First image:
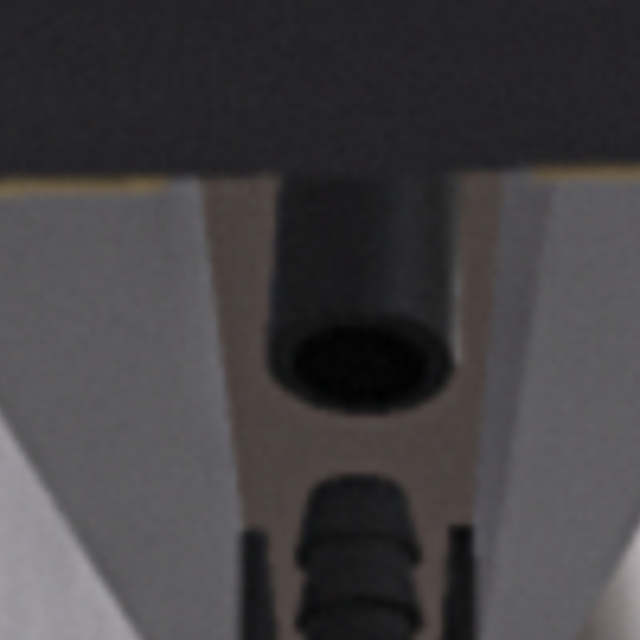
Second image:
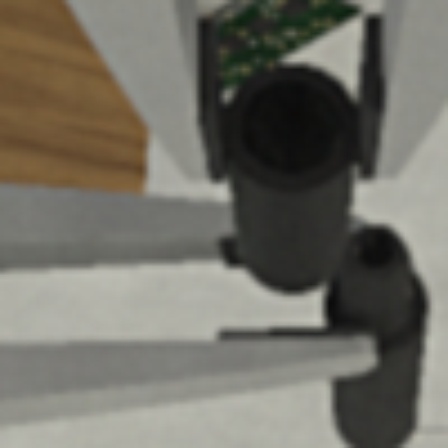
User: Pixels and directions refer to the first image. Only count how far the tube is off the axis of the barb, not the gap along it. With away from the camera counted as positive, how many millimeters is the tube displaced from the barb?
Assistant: -12.8 mm

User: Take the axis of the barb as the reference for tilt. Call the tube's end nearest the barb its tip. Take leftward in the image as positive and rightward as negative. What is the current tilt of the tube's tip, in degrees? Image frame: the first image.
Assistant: 4°
